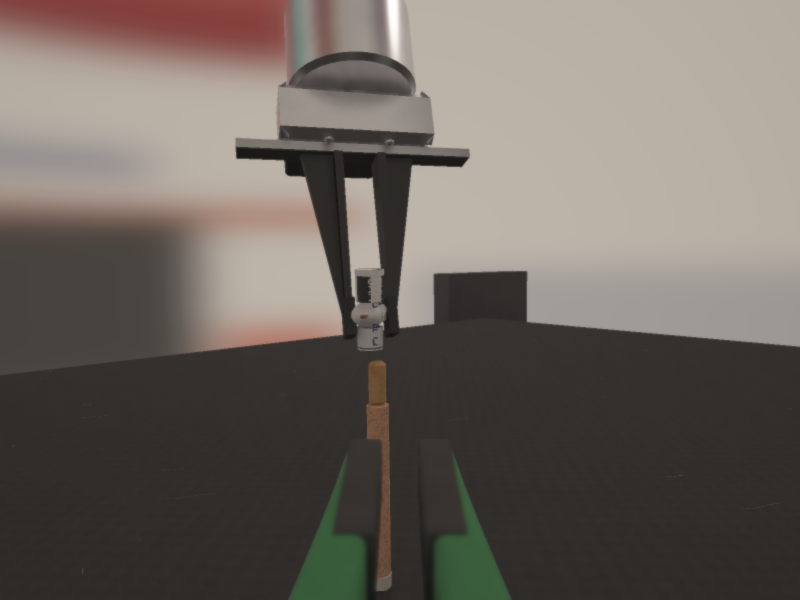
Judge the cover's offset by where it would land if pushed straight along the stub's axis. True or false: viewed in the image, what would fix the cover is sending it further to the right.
True
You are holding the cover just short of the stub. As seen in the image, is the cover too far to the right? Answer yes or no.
No
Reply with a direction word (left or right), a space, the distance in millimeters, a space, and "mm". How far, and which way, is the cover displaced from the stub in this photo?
left 3.5 mm
